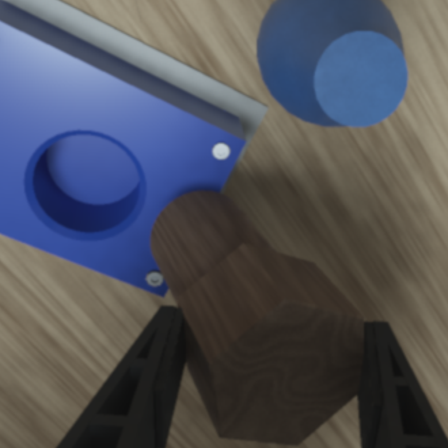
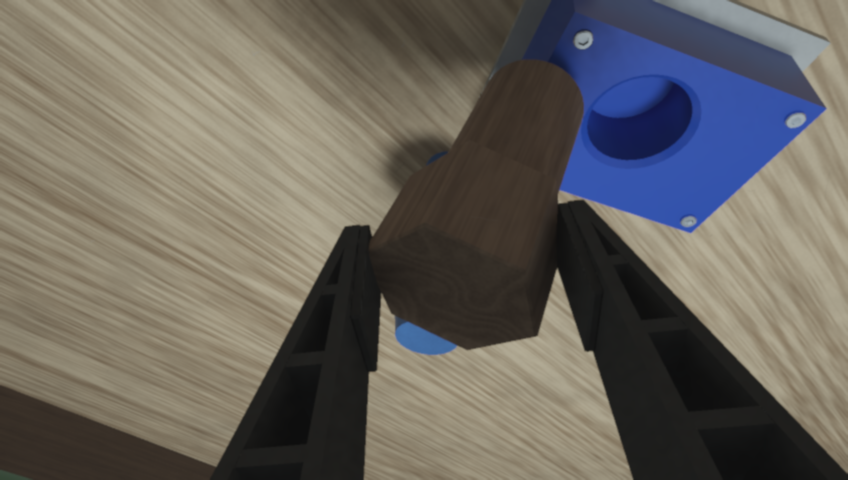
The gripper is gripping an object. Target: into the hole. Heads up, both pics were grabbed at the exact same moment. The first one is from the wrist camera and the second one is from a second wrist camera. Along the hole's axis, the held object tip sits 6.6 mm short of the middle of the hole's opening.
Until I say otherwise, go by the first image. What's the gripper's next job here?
Tilt the object's back end 14 degrees left, pivoting on its tip. Move the object 33 mm left and 8 mm to the near side. Then guide it straight in.
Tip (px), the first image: (199, 236)
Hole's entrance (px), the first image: (86, 187)
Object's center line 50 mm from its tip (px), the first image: (257, 324)
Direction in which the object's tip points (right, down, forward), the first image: [-0.40, -0.41, 0.82]
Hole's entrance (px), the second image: (639, 125)
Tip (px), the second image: (532, 107)
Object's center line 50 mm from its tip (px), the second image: (480, 224)
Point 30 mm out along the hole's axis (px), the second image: (656, 192)
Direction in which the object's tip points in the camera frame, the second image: [0.37, -0.70, 0.61]
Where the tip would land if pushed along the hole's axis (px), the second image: (531, 94)
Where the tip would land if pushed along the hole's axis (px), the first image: (198, 228)
